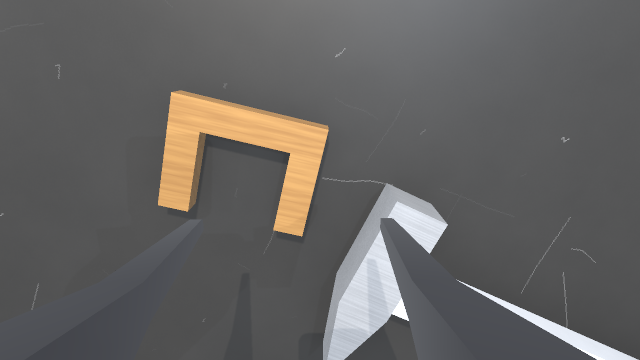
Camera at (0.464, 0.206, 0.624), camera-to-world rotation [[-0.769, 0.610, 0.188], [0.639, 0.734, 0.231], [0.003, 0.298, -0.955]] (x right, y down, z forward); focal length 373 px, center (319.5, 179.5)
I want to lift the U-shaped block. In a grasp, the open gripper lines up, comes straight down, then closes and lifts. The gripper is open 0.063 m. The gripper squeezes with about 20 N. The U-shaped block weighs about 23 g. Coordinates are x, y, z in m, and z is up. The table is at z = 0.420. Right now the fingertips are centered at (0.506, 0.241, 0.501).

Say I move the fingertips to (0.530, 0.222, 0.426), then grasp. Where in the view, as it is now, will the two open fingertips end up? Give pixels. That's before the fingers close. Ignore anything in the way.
(187, 168) and (302, 168)

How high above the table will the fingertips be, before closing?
0.006 m

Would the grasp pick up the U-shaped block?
No
